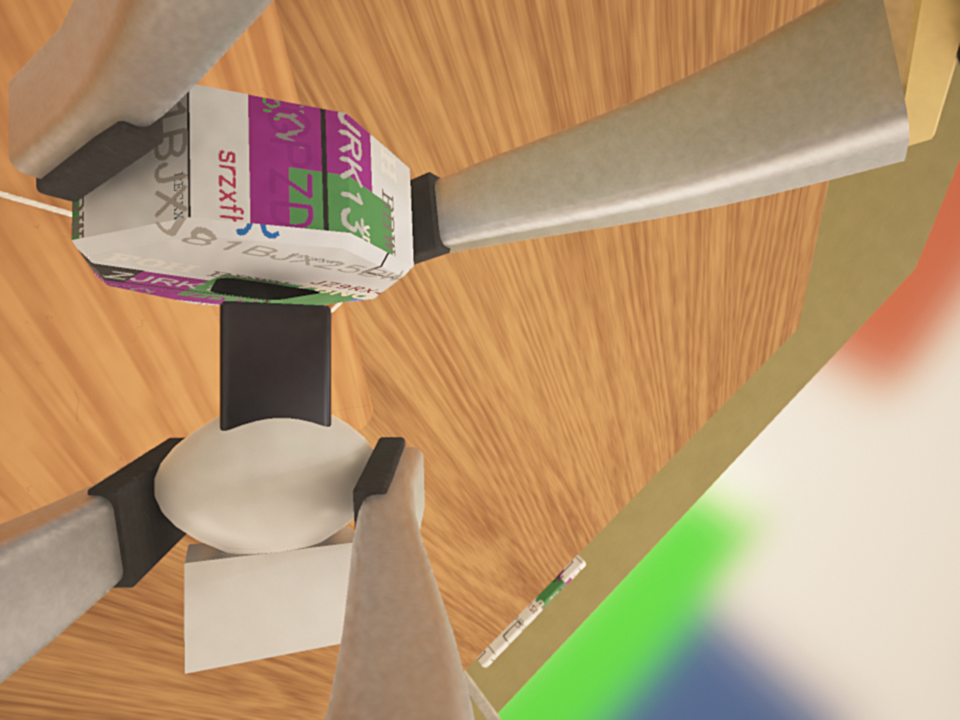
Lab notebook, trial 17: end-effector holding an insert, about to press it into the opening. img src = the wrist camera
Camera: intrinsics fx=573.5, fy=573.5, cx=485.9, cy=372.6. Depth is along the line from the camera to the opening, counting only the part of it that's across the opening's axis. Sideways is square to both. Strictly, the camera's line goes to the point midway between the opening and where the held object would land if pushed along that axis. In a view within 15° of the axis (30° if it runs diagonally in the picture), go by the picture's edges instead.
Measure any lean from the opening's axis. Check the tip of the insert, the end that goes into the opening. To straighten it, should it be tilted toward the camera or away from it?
Away from it

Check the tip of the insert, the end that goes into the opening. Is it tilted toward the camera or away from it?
Toward the camera

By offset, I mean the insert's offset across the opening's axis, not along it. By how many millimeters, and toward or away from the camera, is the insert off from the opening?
11 mm toward the camera.

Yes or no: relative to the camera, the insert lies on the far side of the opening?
No

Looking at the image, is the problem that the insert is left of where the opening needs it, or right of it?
It's right of it.

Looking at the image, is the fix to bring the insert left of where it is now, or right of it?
The fix is to bring it left.
